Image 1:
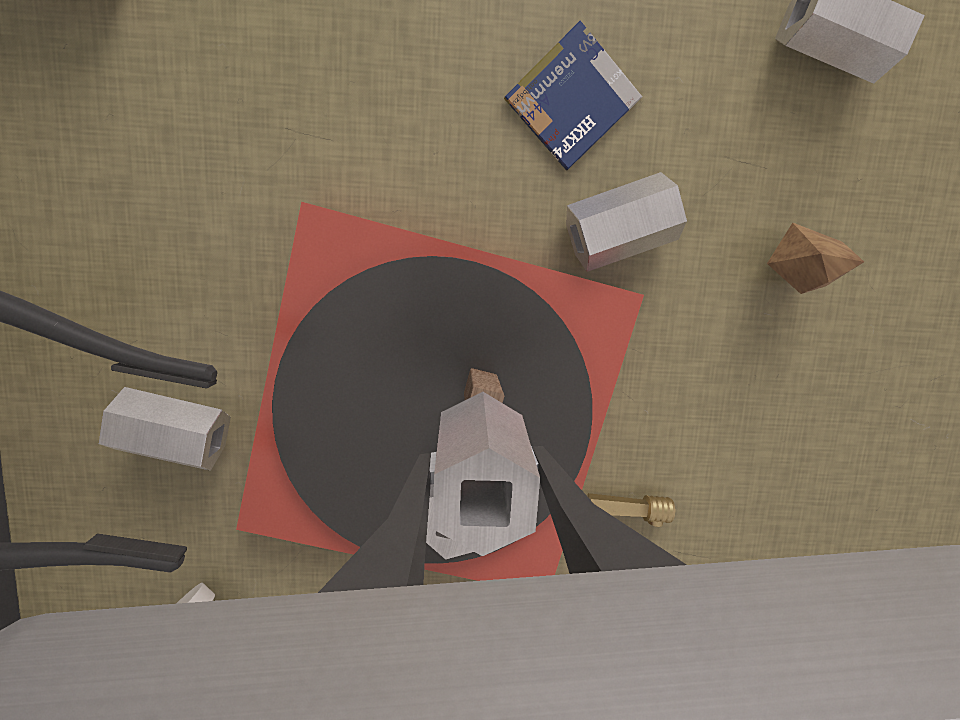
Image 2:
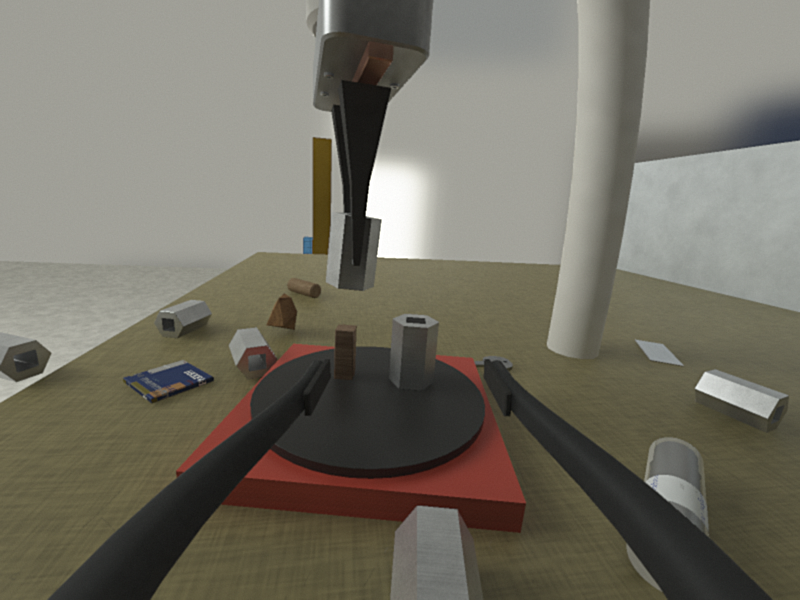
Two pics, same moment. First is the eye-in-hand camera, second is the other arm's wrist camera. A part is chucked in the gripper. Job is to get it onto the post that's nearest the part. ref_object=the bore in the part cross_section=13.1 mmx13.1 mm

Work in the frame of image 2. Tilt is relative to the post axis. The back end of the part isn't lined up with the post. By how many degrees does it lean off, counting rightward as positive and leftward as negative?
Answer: +4°
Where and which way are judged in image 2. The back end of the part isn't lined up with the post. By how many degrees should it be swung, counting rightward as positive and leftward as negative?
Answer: -4°
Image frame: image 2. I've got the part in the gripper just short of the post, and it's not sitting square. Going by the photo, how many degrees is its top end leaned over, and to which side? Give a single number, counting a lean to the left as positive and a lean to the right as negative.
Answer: -4°
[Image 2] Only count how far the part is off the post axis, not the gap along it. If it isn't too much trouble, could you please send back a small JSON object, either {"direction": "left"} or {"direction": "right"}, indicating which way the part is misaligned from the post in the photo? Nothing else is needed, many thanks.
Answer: {"direction": "right"}
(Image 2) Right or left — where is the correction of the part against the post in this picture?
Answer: Left
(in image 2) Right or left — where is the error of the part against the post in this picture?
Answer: Right
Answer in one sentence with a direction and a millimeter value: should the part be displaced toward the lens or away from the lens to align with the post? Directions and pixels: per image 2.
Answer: It should be displaced 3.1 mm away from the lens.
